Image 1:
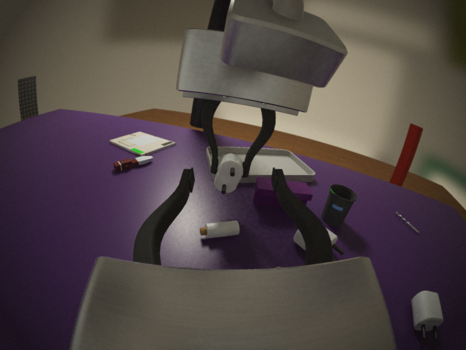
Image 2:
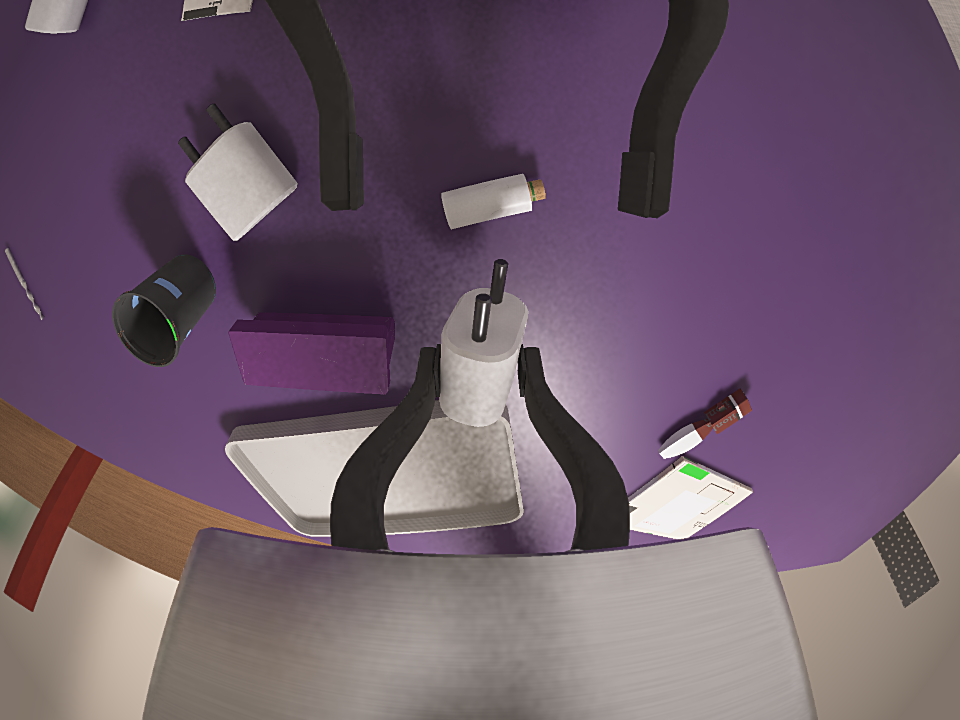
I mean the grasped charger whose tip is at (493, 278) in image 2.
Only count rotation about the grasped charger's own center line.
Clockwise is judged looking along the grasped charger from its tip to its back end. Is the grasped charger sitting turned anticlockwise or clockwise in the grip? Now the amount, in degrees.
17° clockwise

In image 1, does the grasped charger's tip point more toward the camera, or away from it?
Toward

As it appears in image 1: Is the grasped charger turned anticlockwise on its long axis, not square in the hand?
No
